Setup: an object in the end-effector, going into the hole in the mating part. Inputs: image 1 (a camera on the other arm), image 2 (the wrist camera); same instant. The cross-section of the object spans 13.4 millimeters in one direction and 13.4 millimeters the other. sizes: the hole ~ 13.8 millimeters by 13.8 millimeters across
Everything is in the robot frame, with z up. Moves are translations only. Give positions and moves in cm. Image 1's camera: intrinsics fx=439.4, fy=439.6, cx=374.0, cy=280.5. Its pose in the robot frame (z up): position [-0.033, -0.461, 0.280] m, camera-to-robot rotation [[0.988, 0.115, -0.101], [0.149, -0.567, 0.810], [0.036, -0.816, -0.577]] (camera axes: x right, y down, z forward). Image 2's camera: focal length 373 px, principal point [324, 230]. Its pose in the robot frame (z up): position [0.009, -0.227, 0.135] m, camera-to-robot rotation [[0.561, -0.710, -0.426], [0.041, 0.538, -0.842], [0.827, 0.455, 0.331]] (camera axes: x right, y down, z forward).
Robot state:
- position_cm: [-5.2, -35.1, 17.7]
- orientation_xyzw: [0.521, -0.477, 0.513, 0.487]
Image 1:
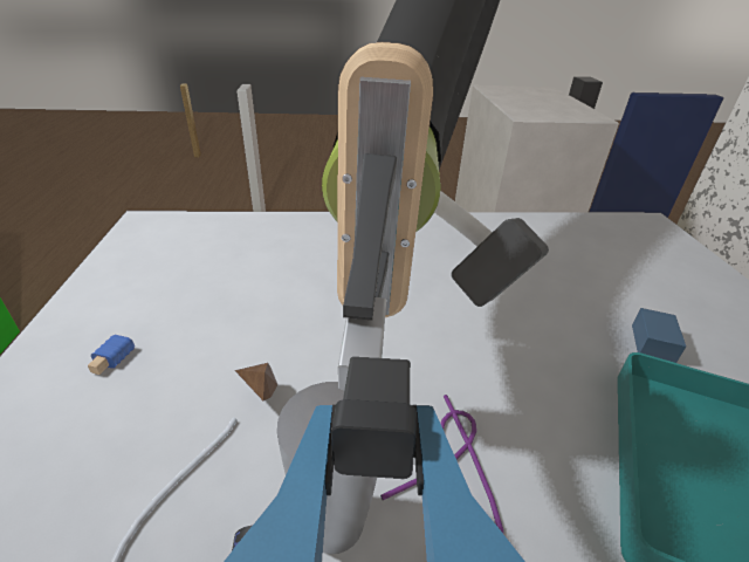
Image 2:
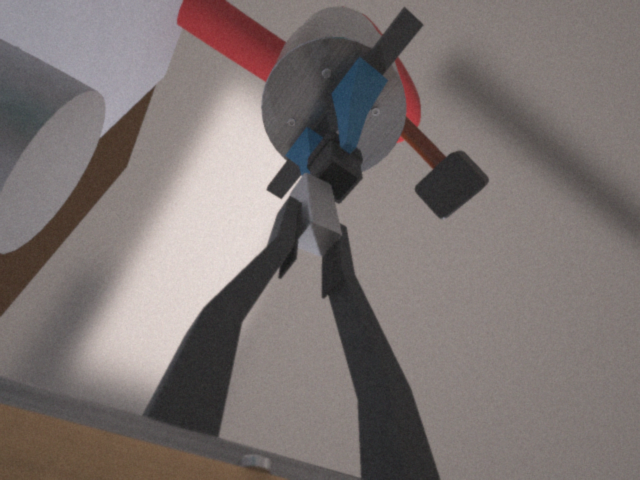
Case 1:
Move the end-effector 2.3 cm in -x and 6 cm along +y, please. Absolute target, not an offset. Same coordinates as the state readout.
[-7.5, -29.1, 17.7]
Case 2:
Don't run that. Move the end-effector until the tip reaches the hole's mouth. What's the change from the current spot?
[0.7, -0.5, 0.9]
